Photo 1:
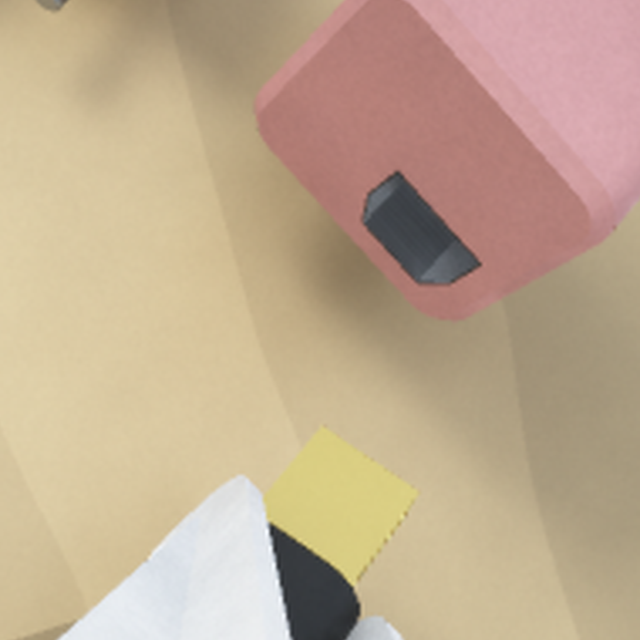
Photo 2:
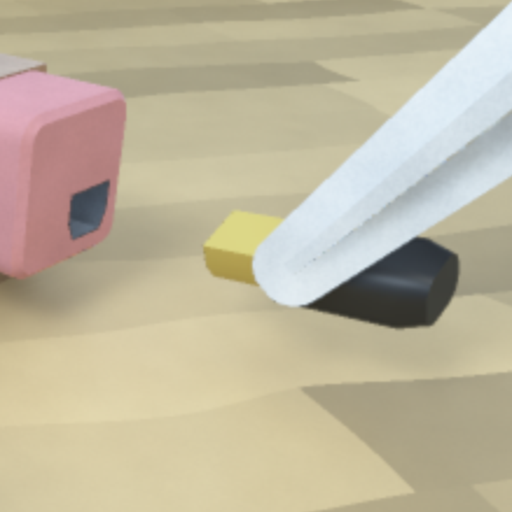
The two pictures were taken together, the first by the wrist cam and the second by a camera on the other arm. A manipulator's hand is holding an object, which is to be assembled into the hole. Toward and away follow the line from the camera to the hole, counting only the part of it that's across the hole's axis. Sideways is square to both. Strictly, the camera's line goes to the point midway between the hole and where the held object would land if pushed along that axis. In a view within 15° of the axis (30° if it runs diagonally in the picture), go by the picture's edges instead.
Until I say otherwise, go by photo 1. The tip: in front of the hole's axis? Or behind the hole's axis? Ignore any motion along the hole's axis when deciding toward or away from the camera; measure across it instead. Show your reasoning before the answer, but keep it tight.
Photo 1: tip at (359, 480), hole at (414, 235)
Photo 2: tip at (220, 245), hole at (88, 211)
Let g be the gap along the axis, d the offset away from photo 1's camera, and s the offset to the right in photo 1
s ≈ 14.9 mm
In photo 1 it looks 25.9 mm out along the axis: 0.79 g + 0.61 d - 0.03 s = 25.9
In photo 2 it looks -1.6 mm across the axis (down is positive): 0.81 d - 0.58 s = -1.6
Solving: g = 26.6 mm, d = 8.7 mm
So: Behind

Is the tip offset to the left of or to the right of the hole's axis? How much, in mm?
Right, 14.9 mm

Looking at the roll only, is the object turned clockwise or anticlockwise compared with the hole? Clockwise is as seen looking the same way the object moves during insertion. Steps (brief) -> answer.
Across its tip, its midline runs from (312, 448) to (407, 513)
Matched to the hole, that would run from (320, 439) to (398, 521)
So it's rolled about 21° anticlockwise
So: Anticlockwise

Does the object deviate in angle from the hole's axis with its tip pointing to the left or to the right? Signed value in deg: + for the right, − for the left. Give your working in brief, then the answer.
Tip at (359, 480)
10 mm back along its center line: (316, 536)
If it were straight, that would be at (312, 537)
The difference has a component of 2.2 px to the right
At about 8.44 px/mm, that's 2.2 / 8.44 = 0.3 mm
Its rear end leans asin(0.3 / 10) = 2° that way, so its tip points to the left
So: -2

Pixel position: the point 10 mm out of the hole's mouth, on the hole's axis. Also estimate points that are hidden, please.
(369, 284)

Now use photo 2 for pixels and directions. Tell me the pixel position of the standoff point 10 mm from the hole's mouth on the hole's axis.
(123, 222)

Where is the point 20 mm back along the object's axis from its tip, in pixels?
(303, 262)

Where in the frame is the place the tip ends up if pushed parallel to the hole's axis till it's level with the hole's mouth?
(124, 215)

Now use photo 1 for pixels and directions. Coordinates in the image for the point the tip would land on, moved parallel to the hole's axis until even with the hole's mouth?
(474, 344)
